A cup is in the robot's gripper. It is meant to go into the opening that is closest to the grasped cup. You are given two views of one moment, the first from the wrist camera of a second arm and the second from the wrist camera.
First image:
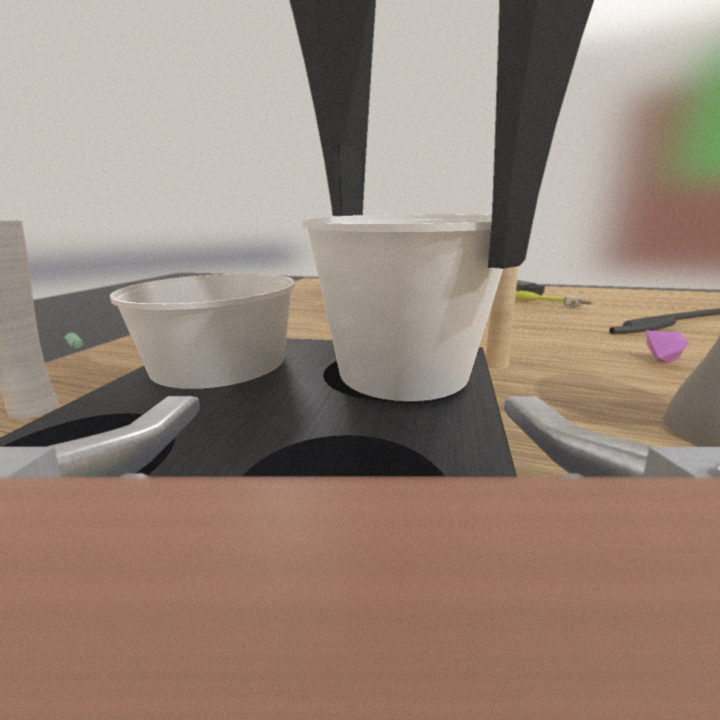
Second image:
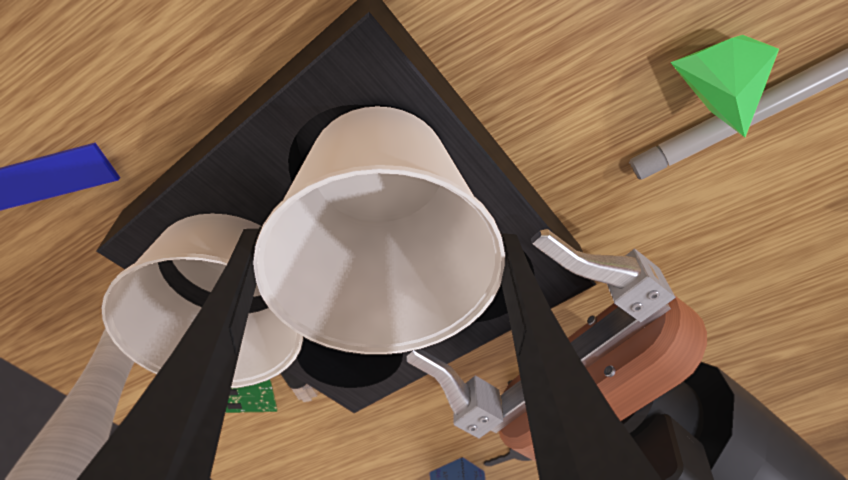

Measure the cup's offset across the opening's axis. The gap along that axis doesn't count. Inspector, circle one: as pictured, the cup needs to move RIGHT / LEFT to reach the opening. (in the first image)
Left
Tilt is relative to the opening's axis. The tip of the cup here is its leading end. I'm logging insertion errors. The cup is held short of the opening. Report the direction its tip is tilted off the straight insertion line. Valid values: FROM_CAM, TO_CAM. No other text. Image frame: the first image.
FROM_CAM
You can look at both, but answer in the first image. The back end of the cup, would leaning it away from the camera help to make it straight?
Yes
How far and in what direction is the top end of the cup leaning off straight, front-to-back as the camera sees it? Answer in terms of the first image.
2° toward the camera
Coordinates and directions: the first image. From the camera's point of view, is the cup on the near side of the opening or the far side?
The near side.
